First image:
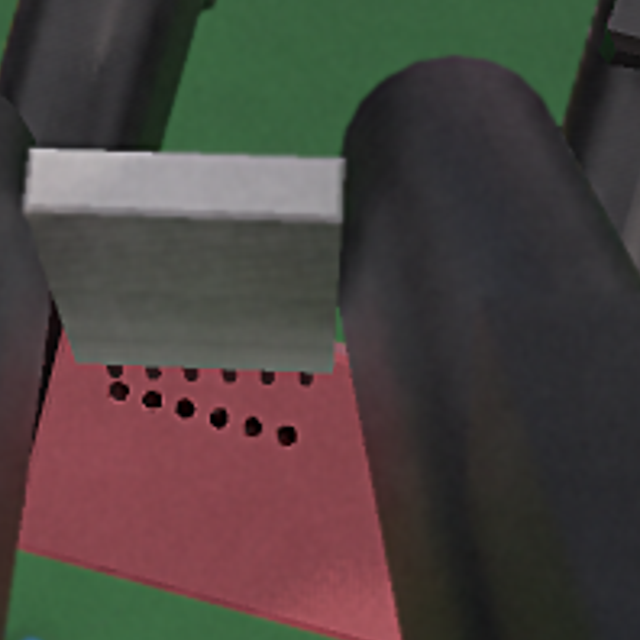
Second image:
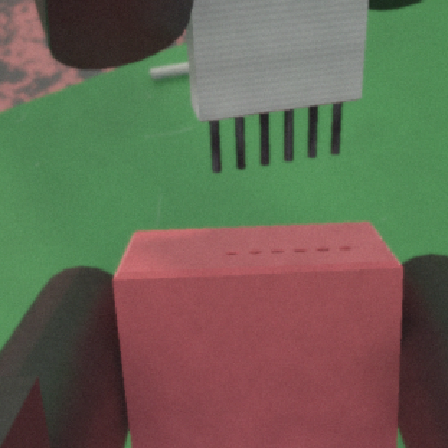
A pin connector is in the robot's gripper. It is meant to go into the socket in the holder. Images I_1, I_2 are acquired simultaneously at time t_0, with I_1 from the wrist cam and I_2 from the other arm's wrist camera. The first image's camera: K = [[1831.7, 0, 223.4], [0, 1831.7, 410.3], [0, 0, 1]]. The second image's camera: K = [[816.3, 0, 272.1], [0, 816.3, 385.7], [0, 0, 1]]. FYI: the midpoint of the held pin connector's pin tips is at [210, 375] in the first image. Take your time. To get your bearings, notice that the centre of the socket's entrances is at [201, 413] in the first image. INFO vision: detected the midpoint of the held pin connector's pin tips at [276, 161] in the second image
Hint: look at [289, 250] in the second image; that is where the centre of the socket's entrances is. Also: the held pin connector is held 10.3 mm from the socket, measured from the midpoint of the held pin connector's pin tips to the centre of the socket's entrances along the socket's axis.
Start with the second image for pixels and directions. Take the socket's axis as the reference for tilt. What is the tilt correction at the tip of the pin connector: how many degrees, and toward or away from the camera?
21° toward the camera

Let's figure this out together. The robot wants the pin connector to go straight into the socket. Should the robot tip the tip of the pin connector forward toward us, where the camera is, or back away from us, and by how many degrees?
Forward toward us, 21 degrees.

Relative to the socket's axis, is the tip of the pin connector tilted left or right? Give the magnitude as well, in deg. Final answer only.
left, 1°

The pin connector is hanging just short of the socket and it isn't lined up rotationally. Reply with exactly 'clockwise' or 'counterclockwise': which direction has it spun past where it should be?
counterclockwise

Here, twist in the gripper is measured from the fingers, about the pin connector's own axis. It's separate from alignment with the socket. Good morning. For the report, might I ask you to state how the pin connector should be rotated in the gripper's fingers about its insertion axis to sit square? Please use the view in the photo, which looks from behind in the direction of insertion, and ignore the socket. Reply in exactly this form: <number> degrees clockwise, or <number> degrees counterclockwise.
5 degrees counterclockwise

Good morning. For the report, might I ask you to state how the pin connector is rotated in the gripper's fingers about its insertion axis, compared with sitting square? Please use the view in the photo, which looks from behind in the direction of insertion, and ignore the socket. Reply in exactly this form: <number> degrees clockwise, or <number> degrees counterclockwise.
5 degrees clockwise

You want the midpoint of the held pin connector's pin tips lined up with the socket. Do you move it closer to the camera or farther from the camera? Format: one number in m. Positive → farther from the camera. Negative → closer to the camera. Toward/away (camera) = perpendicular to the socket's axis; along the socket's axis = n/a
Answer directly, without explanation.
0.0035

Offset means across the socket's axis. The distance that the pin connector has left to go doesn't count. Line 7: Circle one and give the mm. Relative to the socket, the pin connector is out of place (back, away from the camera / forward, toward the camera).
Forward, toward the camera, 3.5 mm
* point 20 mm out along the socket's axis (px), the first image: [155, 426]
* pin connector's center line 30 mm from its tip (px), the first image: [183, 184]
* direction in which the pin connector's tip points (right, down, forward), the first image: [0.04, 0.31, 0.95]
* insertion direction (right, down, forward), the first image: [0.13, -0.04, 0.99]
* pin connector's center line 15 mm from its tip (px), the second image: [276, 11]
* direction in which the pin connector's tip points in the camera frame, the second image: [0.01, 0.71, 0.70]
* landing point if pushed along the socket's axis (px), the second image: [279, 258]
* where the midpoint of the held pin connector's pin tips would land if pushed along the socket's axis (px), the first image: [230, 373]
